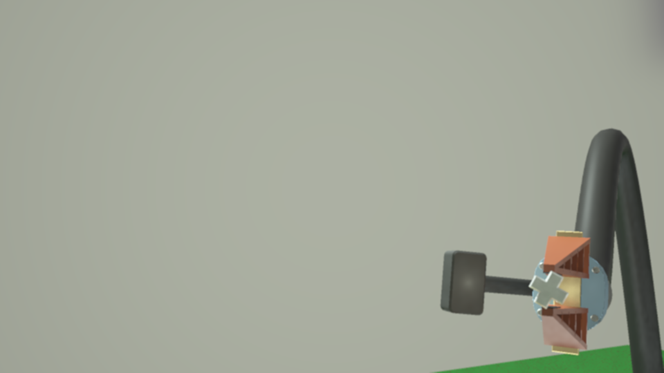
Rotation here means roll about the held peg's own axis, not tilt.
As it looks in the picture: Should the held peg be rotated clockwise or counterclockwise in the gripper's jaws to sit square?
counterclockwise

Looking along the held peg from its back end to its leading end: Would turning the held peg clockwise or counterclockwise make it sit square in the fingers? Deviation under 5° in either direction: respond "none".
clockwise

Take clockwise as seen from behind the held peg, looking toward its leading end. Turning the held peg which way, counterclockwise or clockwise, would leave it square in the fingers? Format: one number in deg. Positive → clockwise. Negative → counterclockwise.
25

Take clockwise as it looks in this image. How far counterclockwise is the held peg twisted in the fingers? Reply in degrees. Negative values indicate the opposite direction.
-25
